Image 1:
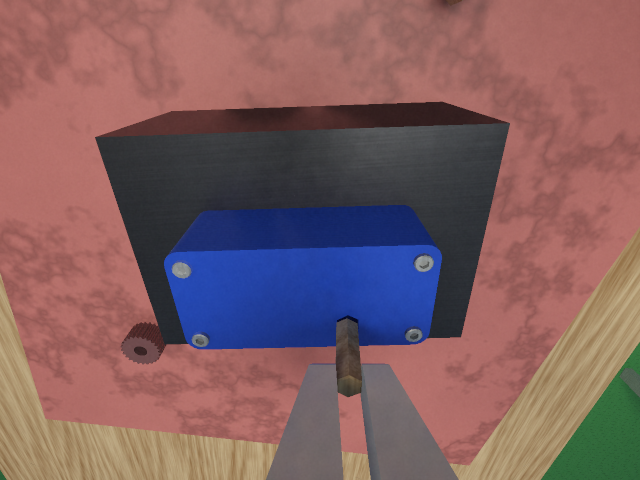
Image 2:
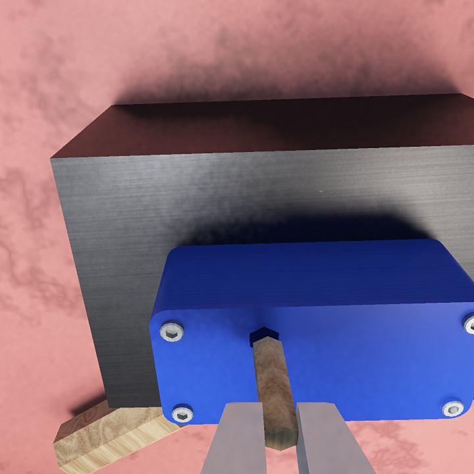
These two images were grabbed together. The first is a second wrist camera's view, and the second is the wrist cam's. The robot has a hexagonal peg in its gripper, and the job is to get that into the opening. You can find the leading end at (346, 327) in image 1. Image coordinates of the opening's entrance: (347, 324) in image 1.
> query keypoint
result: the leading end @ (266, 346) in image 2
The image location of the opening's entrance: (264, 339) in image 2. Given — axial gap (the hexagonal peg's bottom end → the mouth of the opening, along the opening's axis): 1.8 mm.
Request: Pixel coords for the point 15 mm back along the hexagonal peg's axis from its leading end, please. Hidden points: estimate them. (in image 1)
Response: (347, 361)

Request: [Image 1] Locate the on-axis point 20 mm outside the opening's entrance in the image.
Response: (353, 375)

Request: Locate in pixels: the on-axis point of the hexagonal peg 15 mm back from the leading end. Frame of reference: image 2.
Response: (275, 400)

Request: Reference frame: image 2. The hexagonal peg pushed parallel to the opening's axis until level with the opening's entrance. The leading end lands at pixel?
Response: (266, 341)

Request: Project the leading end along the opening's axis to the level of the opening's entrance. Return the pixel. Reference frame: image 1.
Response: (346, 323)

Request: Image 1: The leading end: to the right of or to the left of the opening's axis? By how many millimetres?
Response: 0.5 mm left

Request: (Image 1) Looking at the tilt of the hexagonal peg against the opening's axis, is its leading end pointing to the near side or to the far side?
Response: Far side

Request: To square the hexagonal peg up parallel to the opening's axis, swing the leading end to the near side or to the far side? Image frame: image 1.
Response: Near side

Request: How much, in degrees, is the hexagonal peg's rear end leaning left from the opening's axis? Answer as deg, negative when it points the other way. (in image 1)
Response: 3
